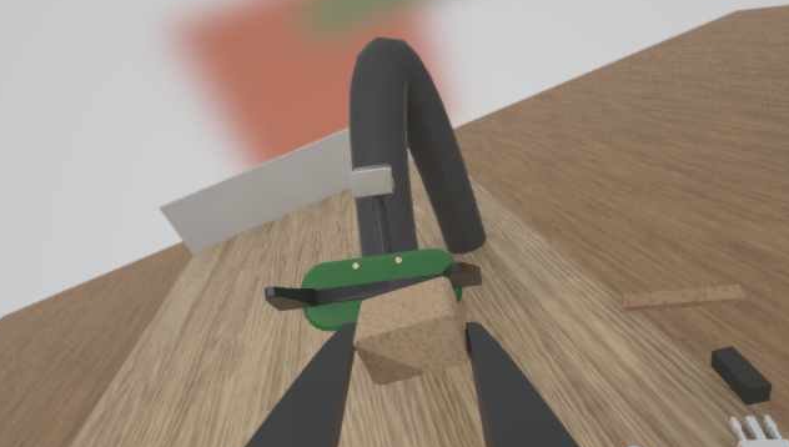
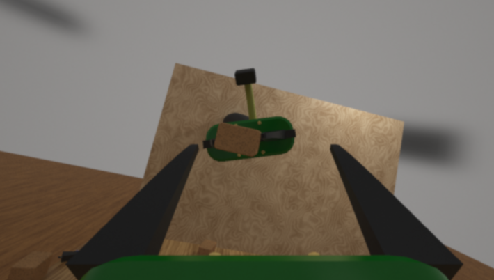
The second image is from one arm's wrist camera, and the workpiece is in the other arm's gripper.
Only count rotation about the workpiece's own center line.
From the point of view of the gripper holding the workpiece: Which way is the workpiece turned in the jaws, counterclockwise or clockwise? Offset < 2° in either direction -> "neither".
counterclockwise
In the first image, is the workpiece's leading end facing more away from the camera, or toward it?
away
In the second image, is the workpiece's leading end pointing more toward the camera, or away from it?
toward
